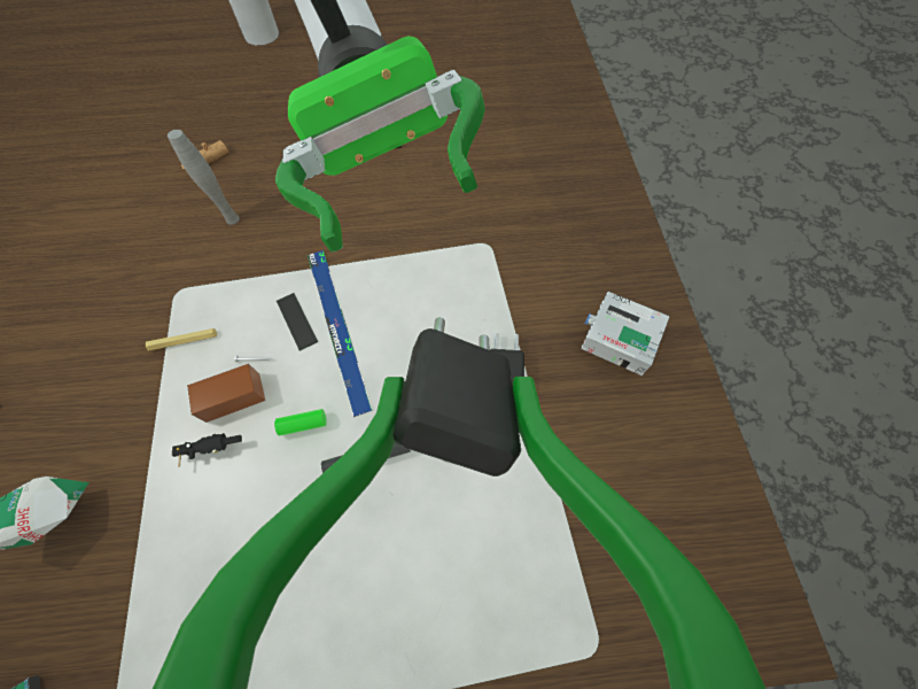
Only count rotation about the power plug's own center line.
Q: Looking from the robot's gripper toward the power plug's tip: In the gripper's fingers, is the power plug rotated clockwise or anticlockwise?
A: Clockwise

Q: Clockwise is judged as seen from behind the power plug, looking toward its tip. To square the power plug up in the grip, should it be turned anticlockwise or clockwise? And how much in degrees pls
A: Anticlockwise, 23 degrees

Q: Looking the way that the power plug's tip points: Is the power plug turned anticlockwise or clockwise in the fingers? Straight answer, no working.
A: Clockwise

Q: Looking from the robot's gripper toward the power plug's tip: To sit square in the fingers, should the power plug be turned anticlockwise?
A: Yes
